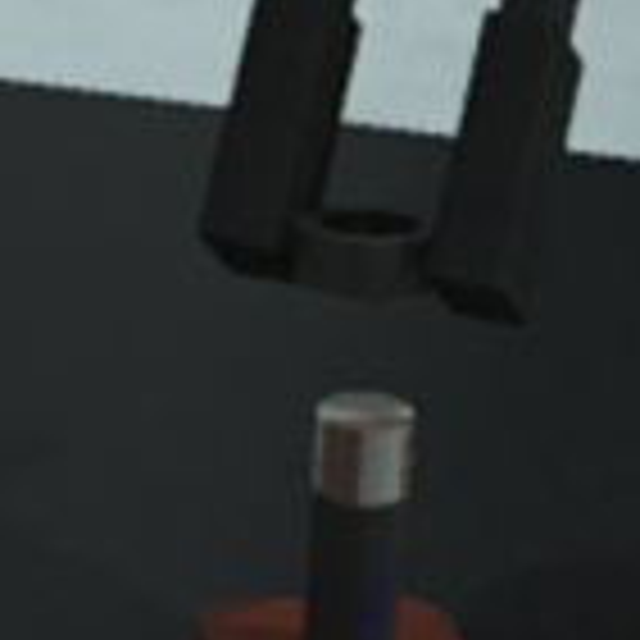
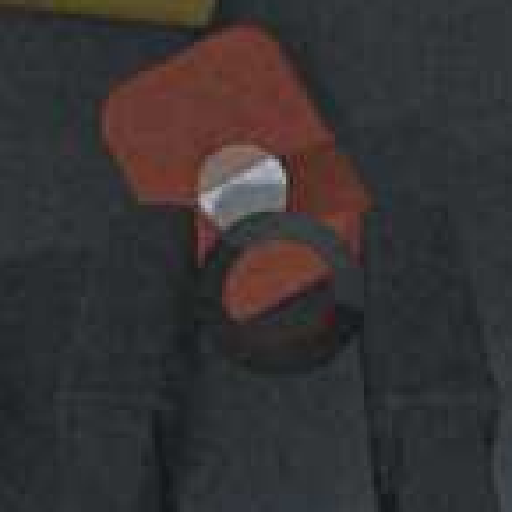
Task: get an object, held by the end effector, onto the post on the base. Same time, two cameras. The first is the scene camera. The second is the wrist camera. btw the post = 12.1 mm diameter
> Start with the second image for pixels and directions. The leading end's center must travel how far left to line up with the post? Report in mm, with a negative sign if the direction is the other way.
4.7
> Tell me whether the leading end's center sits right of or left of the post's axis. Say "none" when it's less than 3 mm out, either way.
Right
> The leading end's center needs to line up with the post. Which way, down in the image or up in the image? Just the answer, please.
Up
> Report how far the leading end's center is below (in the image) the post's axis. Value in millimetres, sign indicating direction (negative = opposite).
13.7
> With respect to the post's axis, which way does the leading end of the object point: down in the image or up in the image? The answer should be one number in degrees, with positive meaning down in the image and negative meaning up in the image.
-6.0
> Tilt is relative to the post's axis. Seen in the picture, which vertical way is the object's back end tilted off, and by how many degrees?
Down, 6.0°
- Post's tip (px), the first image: (365, 411)
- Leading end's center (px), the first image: (368, 278)
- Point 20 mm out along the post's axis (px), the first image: (376, 264)
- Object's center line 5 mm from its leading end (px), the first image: (369, 240)
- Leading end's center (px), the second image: (276, 288)
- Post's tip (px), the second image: (242, 188)
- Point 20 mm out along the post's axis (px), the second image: (236, 173)
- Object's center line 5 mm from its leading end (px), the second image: (279, 293)
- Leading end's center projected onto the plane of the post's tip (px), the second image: (277, 287)
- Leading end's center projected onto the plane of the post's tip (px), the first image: (362, 365)
